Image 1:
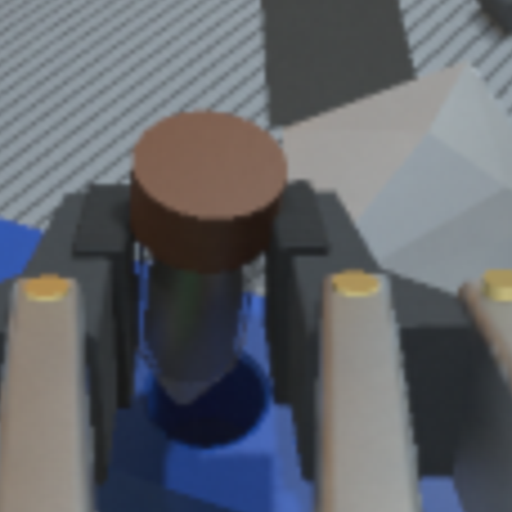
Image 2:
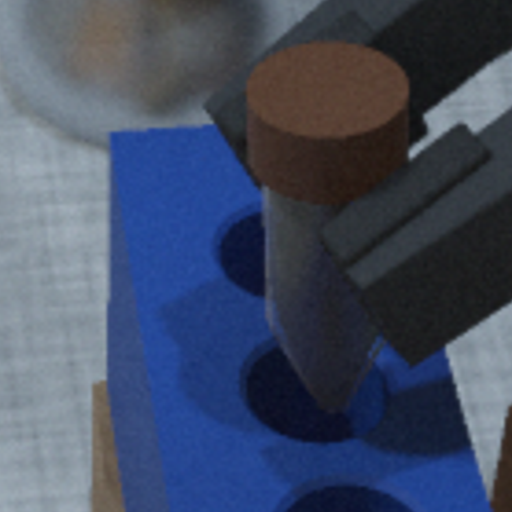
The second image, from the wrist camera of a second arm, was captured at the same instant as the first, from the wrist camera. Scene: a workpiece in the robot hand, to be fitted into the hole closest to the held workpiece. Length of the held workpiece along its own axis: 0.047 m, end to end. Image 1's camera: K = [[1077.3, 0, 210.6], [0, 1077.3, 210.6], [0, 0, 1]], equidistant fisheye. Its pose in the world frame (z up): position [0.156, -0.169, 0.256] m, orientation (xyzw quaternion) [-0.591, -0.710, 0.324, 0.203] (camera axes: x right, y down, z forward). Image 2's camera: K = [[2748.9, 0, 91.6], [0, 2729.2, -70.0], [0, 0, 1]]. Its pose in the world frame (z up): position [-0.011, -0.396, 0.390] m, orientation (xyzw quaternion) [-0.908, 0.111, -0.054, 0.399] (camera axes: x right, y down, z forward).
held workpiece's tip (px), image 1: (182, 393)
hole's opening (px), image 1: (206, 394)
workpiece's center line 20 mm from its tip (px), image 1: (192, 308)
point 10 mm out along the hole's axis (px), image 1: (206, 355)
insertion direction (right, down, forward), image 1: [0.00, 0.68, 0.73]
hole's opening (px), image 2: (318, 384)
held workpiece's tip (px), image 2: (333, 401)
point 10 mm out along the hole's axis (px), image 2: (322, 326)
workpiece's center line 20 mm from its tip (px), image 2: (330, 274)
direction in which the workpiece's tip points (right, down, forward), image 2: [0.06, 0.84, 0.54]
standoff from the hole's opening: 0.3 mm
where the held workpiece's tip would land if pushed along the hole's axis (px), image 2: (333, 403)
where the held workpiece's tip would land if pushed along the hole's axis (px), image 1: (183, 394)
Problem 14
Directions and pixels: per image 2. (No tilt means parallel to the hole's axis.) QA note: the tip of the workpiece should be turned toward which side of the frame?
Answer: Left
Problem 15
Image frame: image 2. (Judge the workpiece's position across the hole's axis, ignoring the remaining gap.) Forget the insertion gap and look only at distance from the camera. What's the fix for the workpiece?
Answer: Move it away from the camera.
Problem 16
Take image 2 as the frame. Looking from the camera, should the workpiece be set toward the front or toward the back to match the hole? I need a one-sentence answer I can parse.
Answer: It should be set toward the back.
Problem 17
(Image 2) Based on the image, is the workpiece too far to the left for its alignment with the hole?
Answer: No
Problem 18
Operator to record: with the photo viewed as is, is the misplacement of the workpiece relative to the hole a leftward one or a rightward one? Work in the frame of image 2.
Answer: Rightward
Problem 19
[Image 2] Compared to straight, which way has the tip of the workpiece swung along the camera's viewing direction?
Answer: Toward the camera
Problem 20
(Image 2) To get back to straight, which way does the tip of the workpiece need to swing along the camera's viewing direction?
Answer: Away from the camera
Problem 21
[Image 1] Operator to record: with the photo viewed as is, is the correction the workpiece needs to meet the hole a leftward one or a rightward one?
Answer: Rightward
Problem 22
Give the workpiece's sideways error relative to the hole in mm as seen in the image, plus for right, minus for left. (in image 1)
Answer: -3.5 mm
